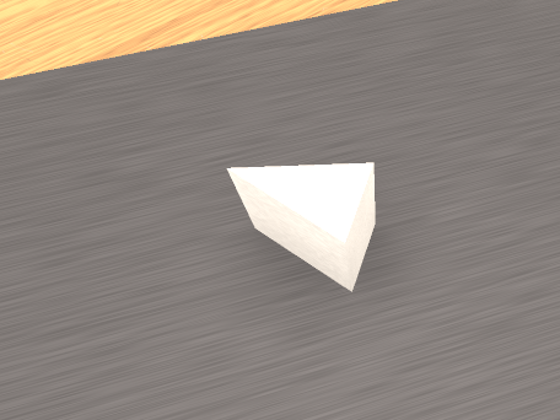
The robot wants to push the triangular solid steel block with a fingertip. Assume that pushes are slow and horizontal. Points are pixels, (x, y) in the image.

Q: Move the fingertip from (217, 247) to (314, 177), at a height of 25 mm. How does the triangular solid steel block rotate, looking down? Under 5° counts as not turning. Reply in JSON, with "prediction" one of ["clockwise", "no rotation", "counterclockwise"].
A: {"prediction": "clockwise"}
